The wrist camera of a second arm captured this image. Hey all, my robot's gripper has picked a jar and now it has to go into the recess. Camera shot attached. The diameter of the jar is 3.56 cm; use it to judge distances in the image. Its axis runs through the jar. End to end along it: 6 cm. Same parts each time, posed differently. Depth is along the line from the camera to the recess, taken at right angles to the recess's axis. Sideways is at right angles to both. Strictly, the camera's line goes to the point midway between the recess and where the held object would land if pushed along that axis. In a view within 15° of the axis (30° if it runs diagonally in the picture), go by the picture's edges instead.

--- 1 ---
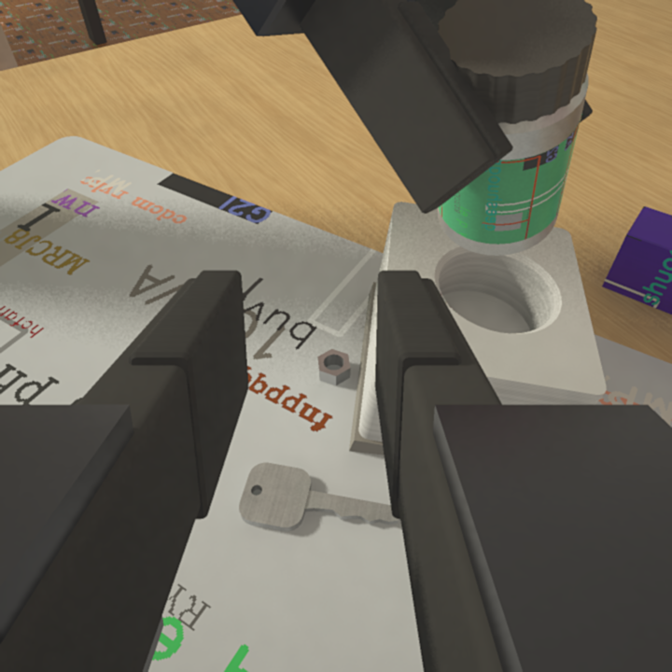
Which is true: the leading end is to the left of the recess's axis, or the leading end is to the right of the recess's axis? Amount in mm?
left, 9.5 mm

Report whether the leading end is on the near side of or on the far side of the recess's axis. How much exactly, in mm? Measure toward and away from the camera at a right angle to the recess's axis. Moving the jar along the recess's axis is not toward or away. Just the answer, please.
near side, 6.2 mm

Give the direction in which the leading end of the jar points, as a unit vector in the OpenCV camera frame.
[0.17, 0.49, 0.86]

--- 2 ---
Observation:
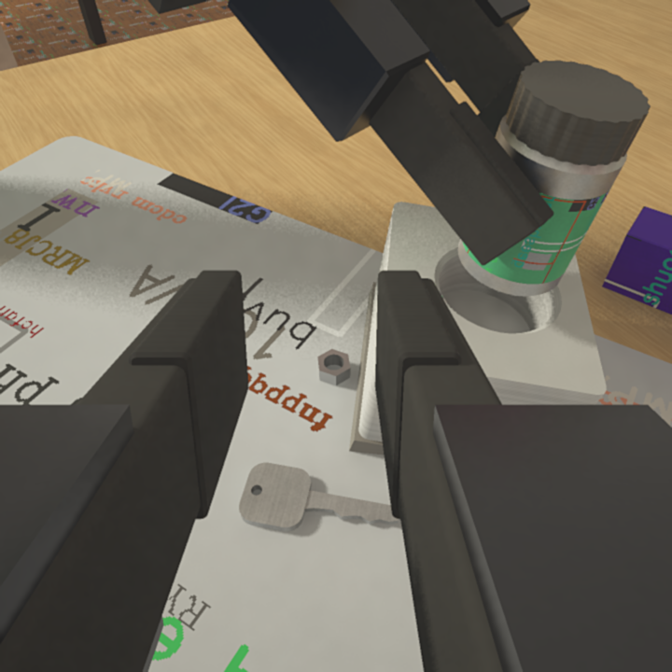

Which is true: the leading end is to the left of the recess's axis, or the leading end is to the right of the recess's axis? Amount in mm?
0.0 mm

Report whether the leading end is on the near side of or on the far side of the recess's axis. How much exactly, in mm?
0.0 mm

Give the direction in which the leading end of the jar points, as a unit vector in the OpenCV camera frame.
[-0.11, 0.65, 0.75]

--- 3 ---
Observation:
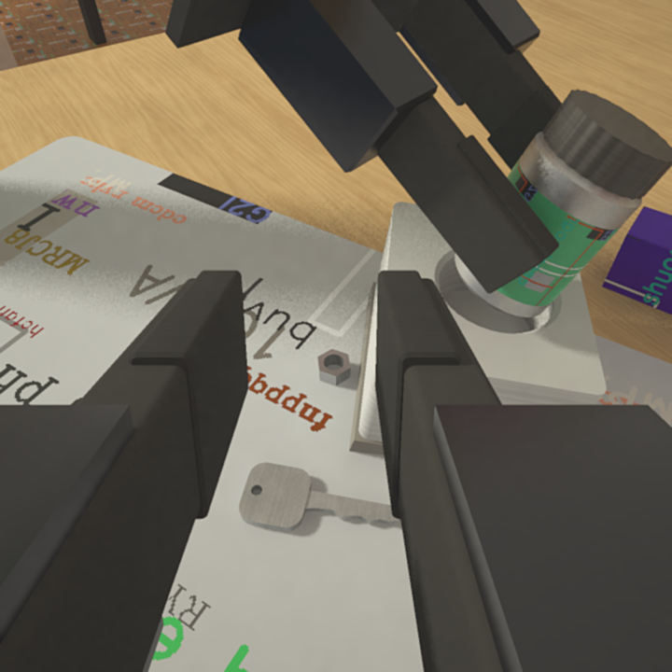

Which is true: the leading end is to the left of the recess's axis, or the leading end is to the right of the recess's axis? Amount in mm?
left, 0.5 mm

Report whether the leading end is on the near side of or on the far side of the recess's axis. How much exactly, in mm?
near side, 5.3 mm

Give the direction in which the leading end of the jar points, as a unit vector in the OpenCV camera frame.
[-0.38, 0.64, 0.67]

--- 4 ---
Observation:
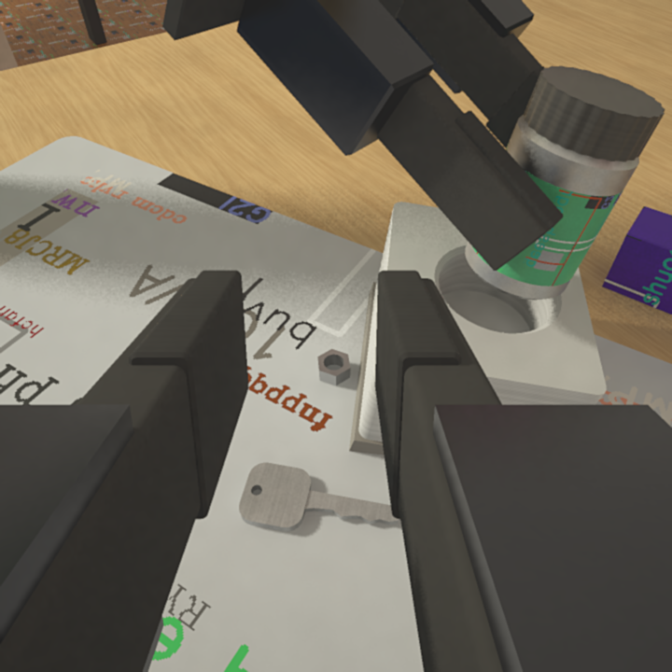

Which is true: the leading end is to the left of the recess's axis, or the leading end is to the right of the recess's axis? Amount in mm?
right, 2.6 mm

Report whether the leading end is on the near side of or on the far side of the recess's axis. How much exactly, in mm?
near side, 0.9 mm

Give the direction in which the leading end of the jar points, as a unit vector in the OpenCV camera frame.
[-0.19, 0.72, 0.67]

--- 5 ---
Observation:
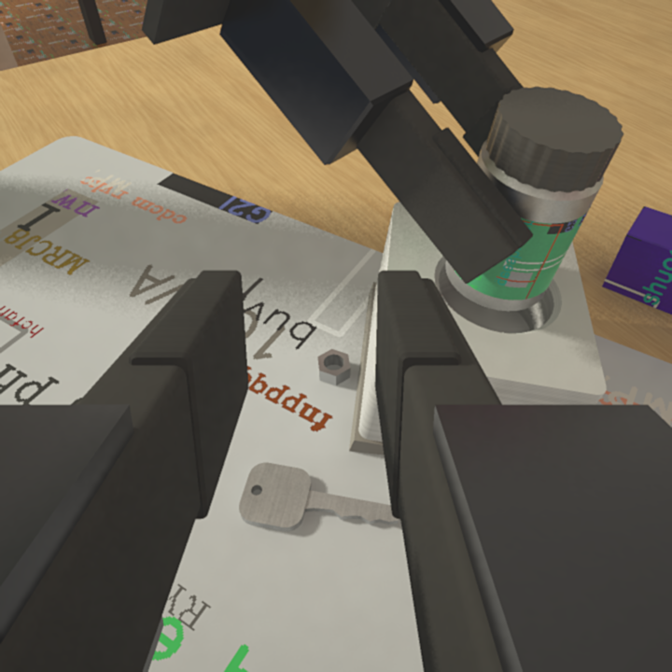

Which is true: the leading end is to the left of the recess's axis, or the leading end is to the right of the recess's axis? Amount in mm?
left, 2.3 mm

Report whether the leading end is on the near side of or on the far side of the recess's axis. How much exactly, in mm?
far side, 0.5 mm

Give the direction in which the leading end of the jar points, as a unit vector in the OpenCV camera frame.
[-0.09, 0.63, 0.77]

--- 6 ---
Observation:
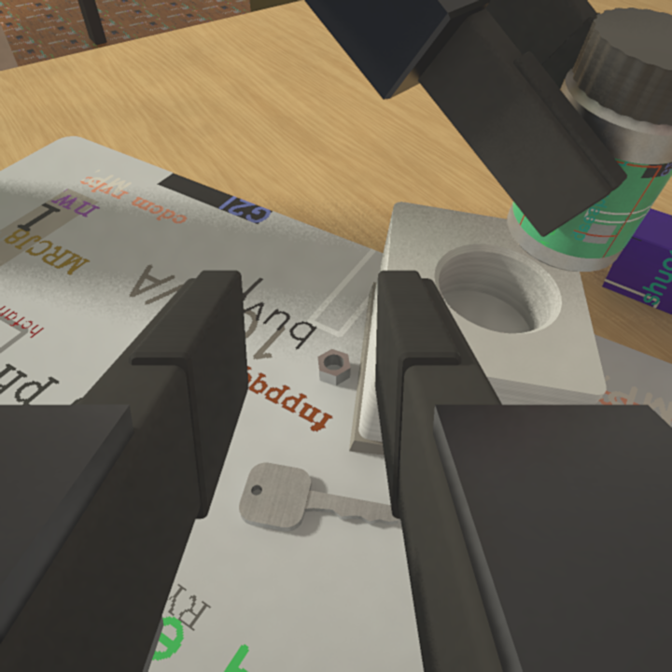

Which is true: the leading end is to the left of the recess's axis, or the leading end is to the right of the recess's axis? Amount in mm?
right, 11.5 mm

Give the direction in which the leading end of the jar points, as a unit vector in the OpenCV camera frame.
[-0.10, 0.62, 0.78]

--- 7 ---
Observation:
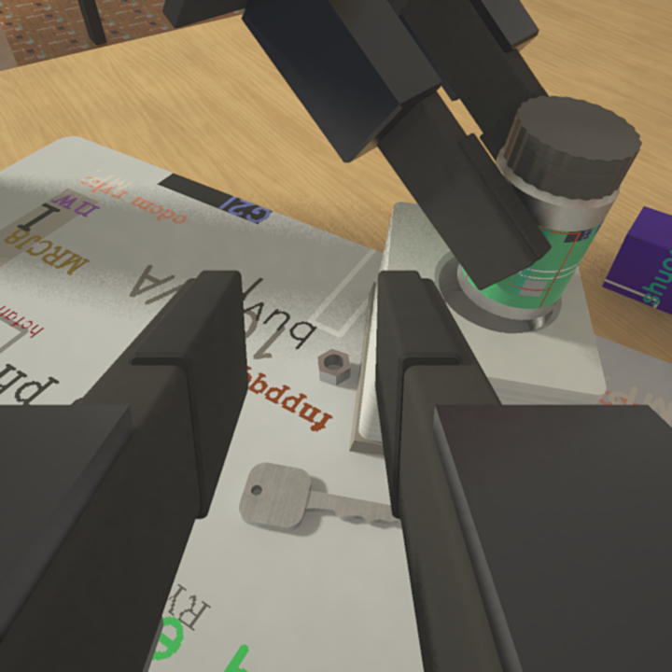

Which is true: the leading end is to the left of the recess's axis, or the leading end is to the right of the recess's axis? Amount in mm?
right, 2.5 mm

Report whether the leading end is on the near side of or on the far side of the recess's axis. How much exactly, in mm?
near side, 0.6 mm

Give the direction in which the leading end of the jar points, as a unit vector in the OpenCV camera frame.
[-0.11, 0.65, 0.76]

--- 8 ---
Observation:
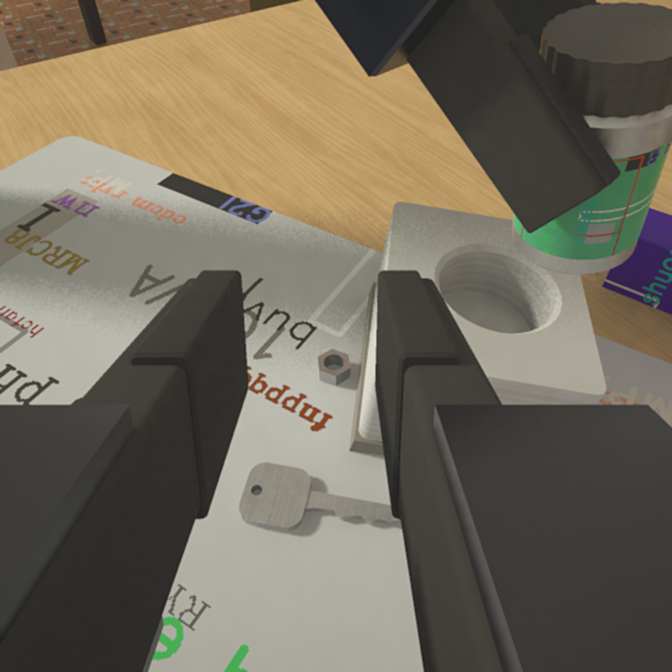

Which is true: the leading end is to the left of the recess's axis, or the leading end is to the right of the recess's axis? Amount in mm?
right, 14.6 mm

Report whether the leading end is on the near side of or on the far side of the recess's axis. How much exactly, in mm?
near side, 2.2 mm

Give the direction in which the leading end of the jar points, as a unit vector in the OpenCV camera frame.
[0.12, 0.65, 0.75]
